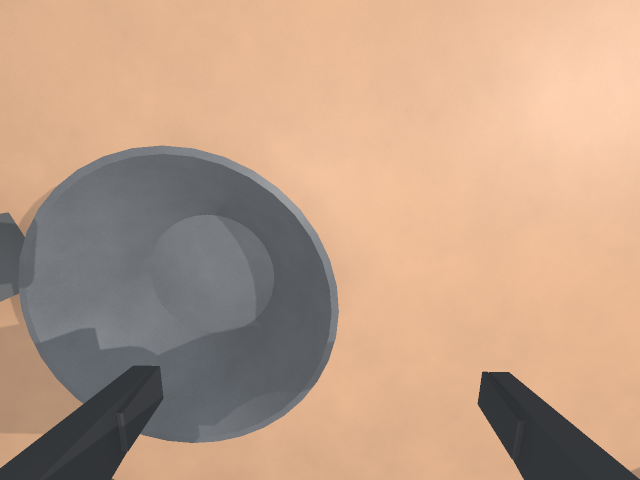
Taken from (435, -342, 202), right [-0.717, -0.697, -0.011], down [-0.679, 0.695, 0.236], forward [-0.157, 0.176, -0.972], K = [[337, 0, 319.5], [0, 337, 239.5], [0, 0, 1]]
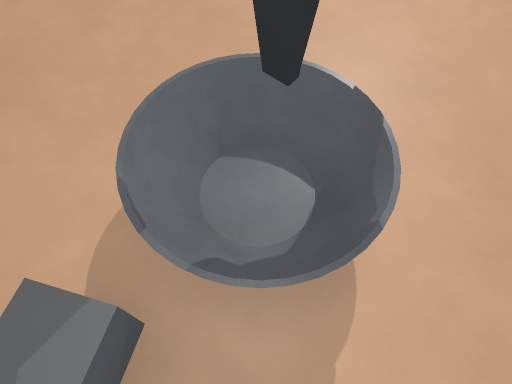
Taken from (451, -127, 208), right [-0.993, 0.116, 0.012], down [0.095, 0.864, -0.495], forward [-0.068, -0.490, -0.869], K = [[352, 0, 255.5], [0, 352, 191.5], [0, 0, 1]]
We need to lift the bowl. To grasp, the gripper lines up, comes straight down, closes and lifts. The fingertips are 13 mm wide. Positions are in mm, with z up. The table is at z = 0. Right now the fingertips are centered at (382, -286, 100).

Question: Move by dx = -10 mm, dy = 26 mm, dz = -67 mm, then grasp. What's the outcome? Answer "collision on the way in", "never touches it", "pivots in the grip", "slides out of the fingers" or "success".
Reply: pivots in the grip

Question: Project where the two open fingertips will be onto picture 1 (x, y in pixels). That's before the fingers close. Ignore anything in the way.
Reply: (203, 344) and (400, 347)
